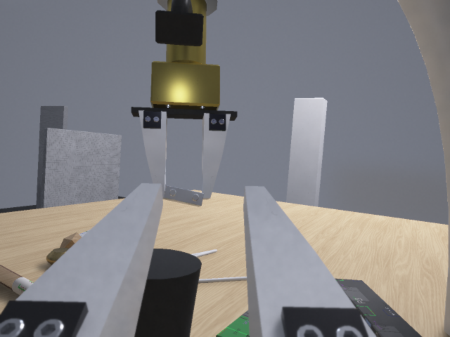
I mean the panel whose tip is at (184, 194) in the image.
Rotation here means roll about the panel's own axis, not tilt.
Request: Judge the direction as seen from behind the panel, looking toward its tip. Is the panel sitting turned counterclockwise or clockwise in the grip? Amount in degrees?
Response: 11.6 deg counterclockwise
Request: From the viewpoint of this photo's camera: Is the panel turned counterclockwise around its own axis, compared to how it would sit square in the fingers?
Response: no
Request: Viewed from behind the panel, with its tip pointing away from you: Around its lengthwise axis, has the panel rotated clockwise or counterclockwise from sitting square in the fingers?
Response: counterclockwise
